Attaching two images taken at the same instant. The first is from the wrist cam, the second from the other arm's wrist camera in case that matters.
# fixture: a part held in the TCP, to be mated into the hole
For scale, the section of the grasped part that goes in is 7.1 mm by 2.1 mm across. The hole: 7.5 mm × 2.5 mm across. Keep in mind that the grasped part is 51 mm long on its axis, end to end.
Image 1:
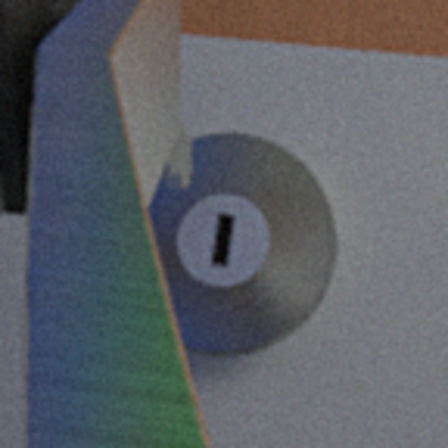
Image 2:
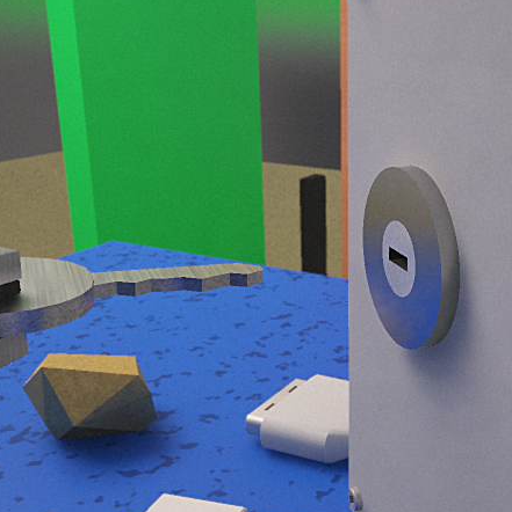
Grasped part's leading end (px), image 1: (182,173)
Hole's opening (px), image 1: (223,239)
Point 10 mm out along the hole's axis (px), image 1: (207,220)
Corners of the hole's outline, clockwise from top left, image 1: (218,212), (235,214), (228,267), (210,265)
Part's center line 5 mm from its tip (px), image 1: (174,160)
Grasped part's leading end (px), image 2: (261,274)
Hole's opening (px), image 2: (398,258)
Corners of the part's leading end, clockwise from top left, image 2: (259,265), (263,269), (263,282), (259,278)
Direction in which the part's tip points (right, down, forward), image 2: [0.88, -0.07, 0.46]
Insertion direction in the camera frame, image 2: [0.88, -0.12, 0.45]
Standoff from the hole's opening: 23.0 mm
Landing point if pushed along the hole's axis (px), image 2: (392,258)
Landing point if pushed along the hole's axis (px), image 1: (221,222)
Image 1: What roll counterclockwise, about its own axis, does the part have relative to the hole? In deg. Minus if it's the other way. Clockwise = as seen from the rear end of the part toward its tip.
0
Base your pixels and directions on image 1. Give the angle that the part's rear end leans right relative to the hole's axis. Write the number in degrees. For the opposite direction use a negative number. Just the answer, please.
3
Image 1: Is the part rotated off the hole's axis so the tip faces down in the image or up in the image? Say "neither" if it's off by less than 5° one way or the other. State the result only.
neither
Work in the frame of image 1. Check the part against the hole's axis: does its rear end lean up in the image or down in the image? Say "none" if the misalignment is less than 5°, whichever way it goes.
none
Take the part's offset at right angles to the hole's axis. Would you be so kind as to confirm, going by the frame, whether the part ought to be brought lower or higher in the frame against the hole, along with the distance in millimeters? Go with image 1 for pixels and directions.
Lower, 2.4 mm
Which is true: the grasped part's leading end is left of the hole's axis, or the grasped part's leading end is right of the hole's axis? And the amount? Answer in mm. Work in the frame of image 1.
Left, 0.5 mm
